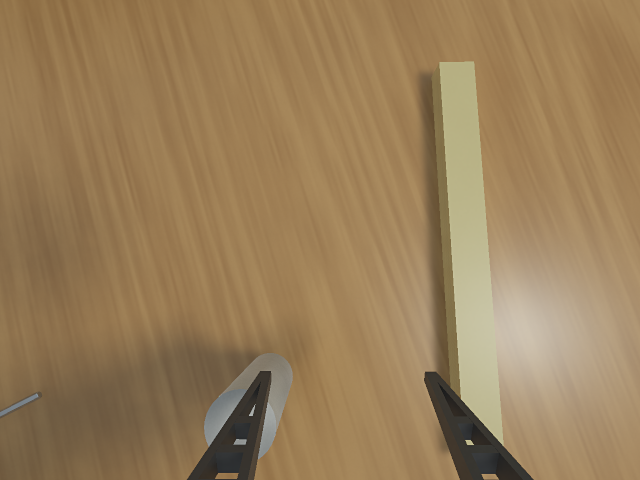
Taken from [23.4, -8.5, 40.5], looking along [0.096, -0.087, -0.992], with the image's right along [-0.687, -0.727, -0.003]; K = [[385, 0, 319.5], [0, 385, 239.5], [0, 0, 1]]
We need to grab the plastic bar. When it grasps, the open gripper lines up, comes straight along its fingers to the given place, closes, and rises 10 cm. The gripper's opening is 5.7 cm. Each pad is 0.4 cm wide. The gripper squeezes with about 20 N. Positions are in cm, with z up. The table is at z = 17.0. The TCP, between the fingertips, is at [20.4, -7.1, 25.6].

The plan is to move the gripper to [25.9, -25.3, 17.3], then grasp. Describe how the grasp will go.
A finger hits the plastic bar on the way in.

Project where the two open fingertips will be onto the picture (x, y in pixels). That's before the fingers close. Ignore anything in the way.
[439, 81] and [528, 81]

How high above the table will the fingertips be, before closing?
0.3 cm
